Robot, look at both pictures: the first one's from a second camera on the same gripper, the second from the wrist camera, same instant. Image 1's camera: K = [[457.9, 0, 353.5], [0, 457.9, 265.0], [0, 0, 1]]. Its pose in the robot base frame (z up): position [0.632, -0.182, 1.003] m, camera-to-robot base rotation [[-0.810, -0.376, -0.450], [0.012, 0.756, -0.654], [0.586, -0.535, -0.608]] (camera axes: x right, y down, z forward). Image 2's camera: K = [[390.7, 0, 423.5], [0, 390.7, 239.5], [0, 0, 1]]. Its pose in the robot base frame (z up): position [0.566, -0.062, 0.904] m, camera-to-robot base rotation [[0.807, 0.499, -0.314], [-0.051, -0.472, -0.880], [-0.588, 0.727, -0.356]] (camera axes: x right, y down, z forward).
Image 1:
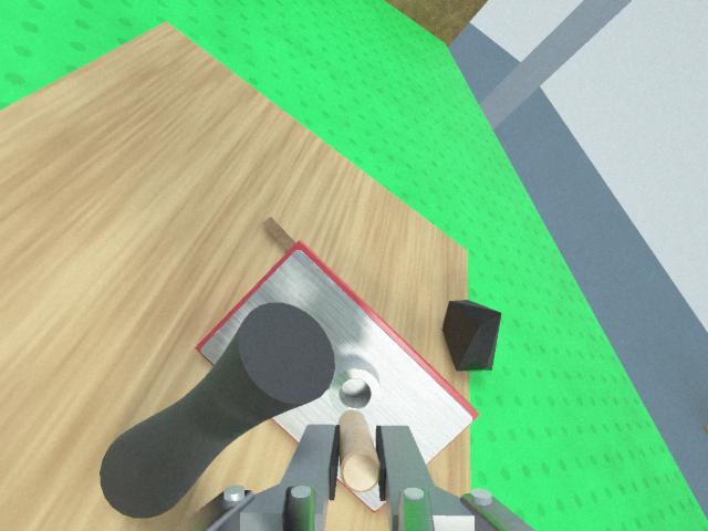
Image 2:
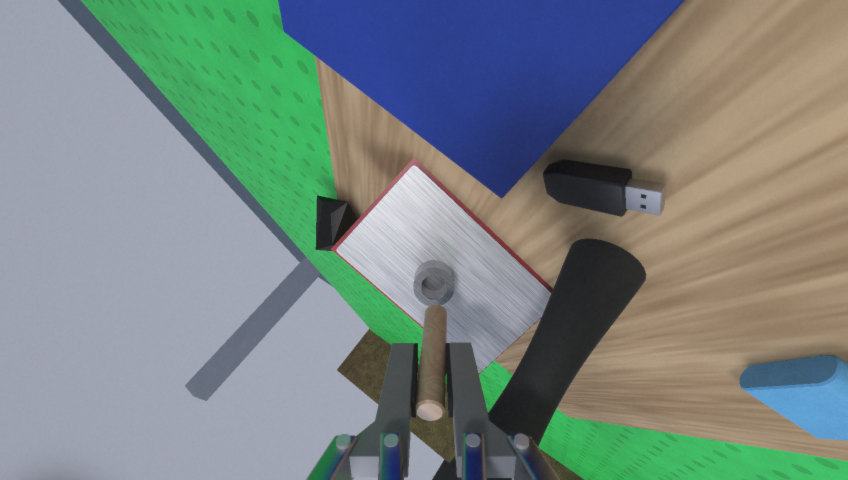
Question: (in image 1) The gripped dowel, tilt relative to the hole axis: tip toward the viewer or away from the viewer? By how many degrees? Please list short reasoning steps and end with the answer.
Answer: If it were straight, the gripped dowel would be seen about 26° from end-on
It's seen about 12° from end-on
Its back end leans 26 - 12 = 14° toward the viewer, so its tip points away from the viewer
Answer: away, 14°
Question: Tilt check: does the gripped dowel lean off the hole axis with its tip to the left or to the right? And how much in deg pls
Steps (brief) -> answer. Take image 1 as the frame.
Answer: Tip at [352, 423]
50 mm back along its center line: [359, 462]
If it were straight, that would be at [349, 504]
The difference has a component of 8.6 px to the right
At about 3.45 px/mm, that's 8.6 / 3.45 = 2.5 mm
Its back end leans asin(2.5 / 50) = 3° that way, so its tip points to the left
Answer: left, 3°
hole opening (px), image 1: [355, 394]
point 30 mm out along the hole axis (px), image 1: [354, 423]
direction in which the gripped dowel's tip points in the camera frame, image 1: [-0.04, 0.12, 0.99]
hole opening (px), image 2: [433, 287]
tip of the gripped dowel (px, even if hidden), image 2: [436, 312]
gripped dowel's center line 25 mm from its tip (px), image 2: [433, 348]
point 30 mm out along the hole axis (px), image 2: [434, 308]
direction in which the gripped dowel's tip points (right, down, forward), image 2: [0.07, -0.47, 0.88]
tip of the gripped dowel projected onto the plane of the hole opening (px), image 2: [435, 289]
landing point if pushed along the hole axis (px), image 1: [353, 391]
